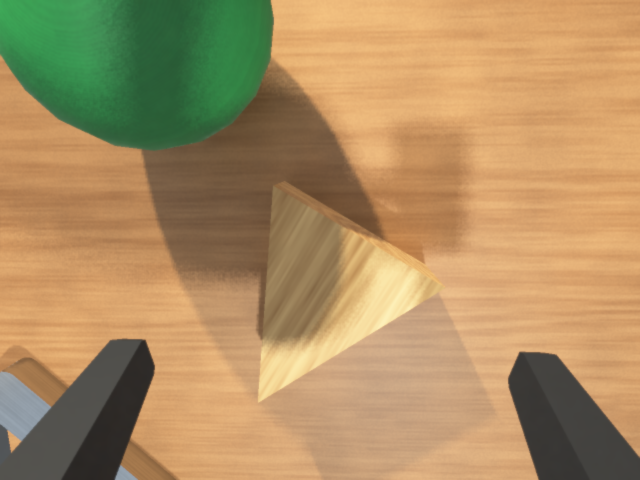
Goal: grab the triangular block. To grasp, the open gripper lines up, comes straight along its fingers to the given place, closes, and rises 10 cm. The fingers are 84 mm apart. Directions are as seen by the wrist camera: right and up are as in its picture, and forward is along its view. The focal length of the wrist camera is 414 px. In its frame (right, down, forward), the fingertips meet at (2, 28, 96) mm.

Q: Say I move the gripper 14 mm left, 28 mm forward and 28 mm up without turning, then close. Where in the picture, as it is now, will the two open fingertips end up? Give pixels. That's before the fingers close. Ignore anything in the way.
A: (142, 236) and (422, 243)

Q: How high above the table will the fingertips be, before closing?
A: 30 mm

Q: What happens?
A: It slips out as the fingers close.

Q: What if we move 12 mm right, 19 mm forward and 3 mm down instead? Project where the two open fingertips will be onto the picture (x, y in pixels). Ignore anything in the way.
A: (222, 344) and (526, 354)

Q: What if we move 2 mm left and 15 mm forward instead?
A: (165, 337) and (478, 348)

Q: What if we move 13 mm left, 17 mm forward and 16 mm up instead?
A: (129, 277) and (436, 285)

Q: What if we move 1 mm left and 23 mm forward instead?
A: (179, 331) and (473, 341)

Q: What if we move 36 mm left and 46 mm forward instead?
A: (102, 316) and (344, 324)
